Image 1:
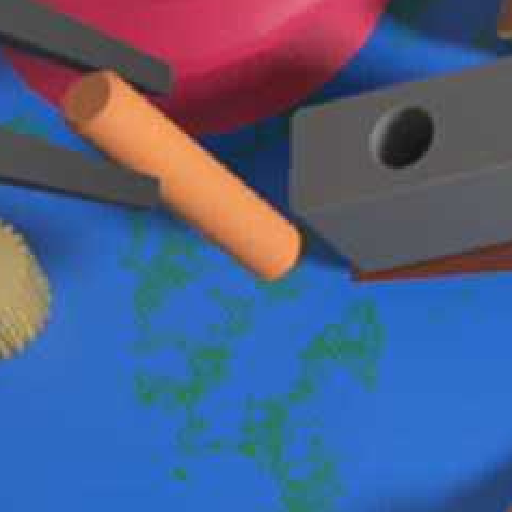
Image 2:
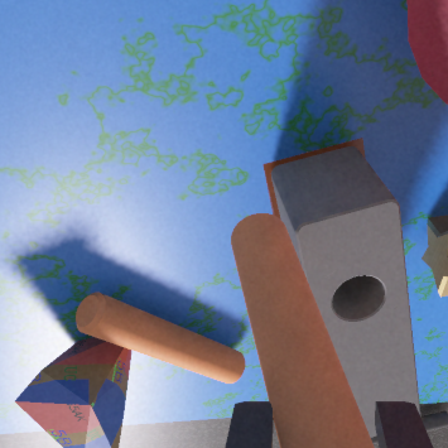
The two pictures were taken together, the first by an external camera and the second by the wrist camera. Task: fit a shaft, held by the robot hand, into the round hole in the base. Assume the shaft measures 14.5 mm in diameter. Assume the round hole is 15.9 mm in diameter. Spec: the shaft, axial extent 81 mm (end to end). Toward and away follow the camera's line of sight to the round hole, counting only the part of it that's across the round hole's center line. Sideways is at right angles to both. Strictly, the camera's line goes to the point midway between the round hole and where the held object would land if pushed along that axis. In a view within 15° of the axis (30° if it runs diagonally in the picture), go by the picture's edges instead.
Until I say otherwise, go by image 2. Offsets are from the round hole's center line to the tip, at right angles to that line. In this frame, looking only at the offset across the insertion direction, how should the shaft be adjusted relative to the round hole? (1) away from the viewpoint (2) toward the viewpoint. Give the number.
1
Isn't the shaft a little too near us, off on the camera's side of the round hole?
Yes
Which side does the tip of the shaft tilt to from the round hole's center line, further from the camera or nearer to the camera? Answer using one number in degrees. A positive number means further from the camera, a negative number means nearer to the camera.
0.0
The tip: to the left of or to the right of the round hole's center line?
Left
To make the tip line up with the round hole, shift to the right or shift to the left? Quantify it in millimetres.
Right, 18.3 mm
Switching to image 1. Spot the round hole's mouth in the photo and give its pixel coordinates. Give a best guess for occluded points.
(402, 136)
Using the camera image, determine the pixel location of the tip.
(274, 252)
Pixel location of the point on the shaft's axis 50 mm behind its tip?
(164, 162)
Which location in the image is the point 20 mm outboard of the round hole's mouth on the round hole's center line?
(364, 99)
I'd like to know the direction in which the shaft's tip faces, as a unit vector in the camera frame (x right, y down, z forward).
[0.39, 0.51, 0.77]
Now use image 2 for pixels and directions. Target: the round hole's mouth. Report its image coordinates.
(359, 298)
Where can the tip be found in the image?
(258, 234)
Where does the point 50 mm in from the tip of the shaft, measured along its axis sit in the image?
(303, 375)
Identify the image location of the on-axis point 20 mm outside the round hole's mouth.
(382, 345)
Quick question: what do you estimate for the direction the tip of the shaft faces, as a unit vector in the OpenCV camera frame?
[-0.20, -0.50, 0.84]
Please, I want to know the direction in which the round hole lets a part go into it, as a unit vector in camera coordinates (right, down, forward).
[-0.20, -0.50, 0.84]
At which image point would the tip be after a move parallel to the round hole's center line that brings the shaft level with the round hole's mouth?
(256, 229)
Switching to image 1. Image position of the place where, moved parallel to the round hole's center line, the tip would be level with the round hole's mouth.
(279, 256)
